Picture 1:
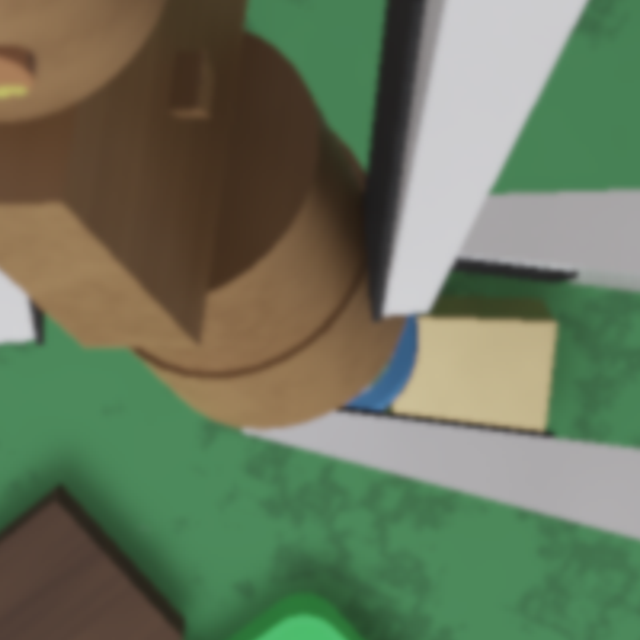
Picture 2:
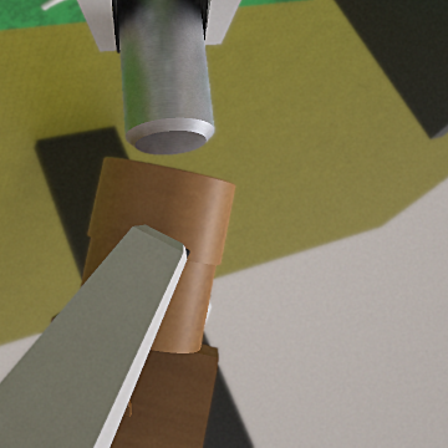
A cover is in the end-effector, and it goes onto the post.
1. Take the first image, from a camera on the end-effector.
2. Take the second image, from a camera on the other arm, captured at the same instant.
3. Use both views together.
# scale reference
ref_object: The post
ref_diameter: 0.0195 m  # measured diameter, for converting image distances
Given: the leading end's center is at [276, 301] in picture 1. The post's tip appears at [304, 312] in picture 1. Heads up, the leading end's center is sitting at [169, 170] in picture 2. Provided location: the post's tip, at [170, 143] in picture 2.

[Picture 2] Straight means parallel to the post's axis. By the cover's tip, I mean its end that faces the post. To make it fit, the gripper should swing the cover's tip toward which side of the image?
Left
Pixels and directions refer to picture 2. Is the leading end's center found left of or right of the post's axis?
Left
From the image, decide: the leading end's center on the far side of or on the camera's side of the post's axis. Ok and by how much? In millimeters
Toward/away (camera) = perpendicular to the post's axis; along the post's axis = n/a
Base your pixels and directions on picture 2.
3 mm to the far side
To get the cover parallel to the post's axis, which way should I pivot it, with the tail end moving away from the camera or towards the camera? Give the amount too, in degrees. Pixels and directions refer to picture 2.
14° towards
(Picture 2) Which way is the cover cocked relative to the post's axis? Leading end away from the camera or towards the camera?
Towards
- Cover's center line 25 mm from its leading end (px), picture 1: [203, 205]
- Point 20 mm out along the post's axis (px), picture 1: [293, 300]
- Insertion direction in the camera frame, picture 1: [0.18, -0.05, 0.98]
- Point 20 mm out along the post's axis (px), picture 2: [178, 235]
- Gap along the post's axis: 5 mm
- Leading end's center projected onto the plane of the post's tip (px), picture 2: [167, 147]
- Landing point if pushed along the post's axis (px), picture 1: [280, 304]
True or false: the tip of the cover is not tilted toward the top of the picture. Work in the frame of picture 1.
True
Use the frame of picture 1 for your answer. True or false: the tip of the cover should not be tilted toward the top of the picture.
False
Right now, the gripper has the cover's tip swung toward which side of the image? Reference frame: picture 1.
Right
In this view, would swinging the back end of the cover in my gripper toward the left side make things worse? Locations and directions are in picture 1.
Yes
